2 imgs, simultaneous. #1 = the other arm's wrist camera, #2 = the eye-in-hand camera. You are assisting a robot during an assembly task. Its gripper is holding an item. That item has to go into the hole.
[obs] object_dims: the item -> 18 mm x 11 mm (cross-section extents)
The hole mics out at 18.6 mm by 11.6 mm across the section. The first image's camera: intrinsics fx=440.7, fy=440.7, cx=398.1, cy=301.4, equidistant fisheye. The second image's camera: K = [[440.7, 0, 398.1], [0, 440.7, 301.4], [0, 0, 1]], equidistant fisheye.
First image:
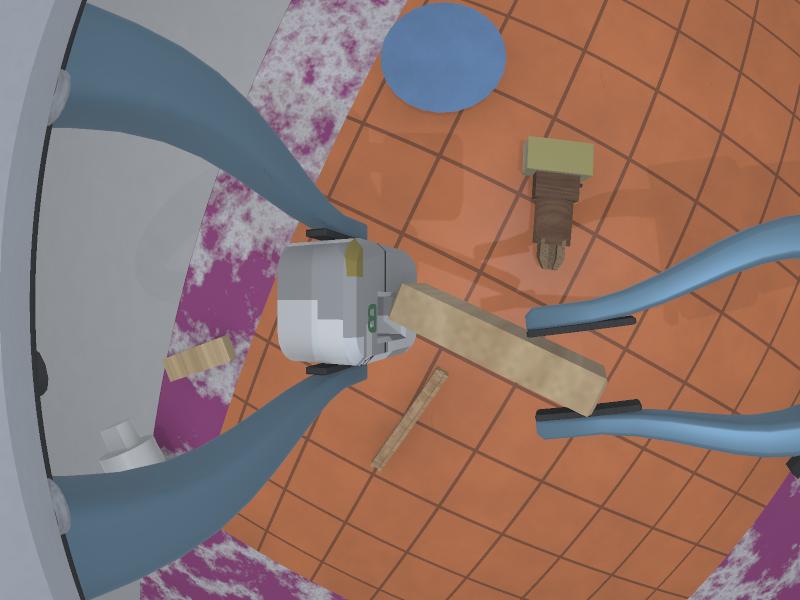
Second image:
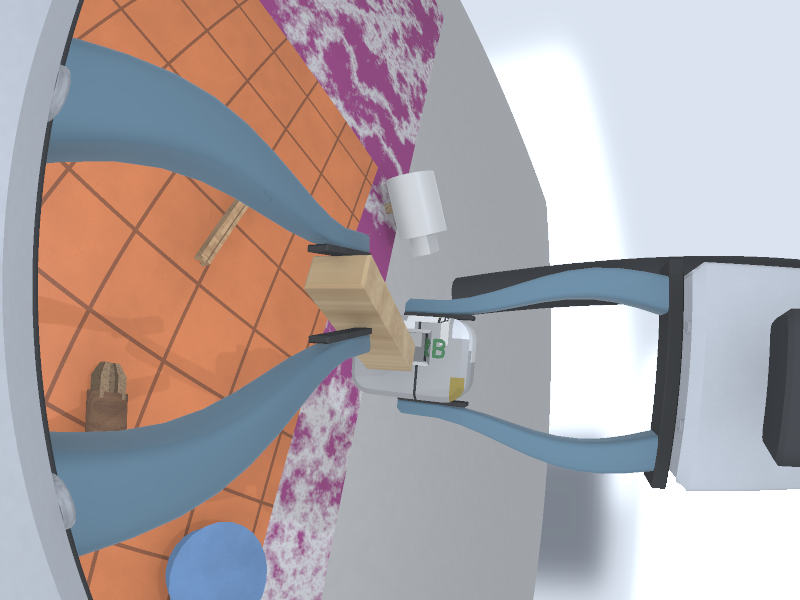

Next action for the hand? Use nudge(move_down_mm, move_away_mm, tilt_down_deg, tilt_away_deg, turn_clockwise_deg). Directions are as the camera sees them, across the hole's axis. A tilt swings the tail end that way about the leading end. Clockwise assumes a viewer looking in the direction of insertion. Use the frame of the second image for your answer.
nudge(-4.8, -4.6, 24, 3, 3)

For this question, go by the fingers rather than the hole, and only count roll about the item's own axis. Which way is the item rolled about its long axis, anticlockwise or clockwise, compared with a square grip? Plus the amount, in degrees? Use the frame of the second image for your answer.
clockwise, 1 deg
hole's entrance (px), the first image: (393, 316)
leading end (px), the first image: (405, 299)
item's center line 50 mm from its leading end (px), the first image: (560, 372)
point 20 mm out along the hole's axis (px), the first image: (459, 317)
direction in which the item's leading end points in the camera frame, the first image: [-0.84, -0.40, 0.36]
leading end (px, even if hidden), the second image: (391, 358)
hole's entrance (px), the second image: (404, 346)
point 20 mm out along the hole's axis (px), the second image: (387, 345)
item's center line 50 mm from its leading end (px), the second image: (350, 292)
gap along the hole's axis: 2.2 mm
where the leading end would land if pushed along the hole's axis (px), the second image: (393, 358)
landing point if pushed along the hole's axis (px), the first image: (398, 299)
